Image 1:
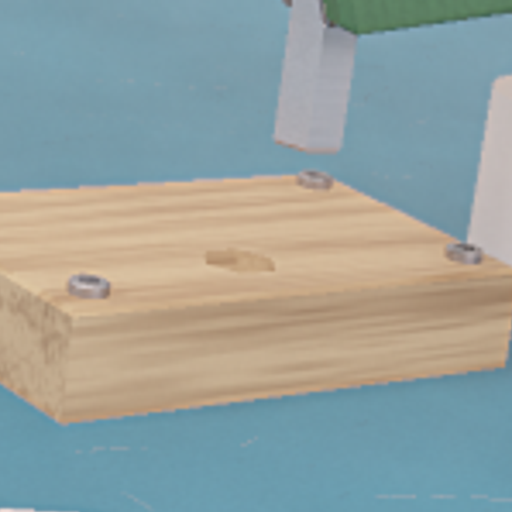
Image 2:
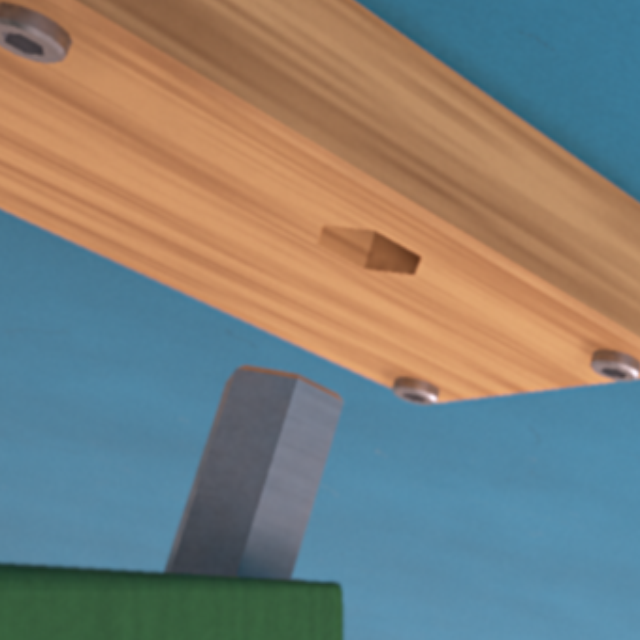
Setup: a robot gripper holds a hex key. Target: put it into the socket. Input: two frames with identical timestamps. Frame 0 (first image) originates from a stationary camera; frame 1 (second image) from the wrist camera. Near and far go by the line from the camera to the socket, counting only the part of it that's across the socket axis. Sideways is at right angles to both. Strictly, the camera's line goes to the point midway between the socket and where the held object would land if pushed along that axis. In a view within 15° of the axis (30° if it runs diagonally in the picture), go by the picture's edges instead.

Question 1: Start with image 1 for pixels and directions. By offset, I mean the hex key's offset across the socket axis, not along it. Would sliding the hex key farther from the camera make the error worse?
Yes
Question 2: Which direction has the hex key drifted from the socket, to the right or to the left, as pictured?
It has drifted to the right.
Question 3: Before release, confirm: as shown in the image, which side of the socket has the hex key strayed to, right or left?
Right
